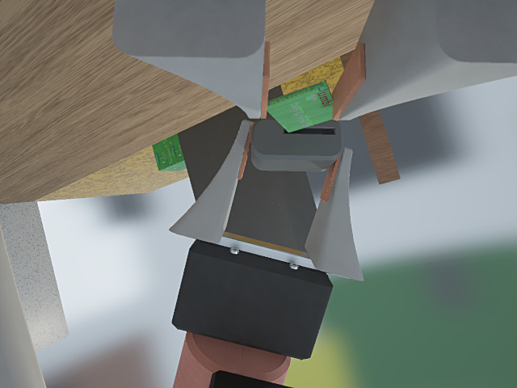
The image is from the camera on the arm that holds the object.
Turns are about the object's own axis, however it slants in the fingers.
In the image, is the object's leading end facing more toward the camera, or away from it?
away
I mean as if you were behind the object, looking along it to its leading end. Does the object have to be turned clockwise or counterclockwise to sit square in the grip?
clockwise
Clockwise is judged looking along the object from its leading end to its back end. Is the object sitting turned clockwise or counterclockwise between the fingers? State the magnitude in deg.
clockwise, 11°
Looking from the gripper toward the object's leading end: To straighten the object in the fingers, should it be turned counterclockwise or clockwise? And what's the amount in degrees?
clockwise, 11°
